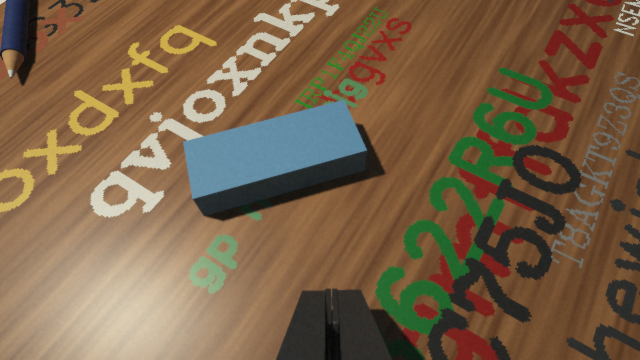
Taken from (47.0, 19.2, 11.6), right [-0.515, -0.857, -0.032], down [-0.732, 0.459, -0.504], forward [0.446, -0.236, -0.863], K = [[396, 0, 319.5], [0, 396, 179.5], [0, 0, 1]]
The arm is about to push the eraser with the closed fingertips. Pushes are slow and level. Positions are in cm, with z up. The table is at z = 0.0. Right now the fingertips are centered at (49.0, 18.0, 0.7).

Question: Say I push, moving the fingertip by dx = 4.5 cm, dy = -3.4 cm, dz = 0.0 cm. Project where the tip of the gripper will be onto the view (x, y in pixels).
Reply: (347, 138)

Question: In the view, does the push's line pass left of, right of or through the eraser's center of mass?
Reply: Right of it

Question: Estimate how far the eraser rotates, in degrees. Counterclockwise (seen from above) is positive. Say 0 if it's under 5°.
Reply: 26
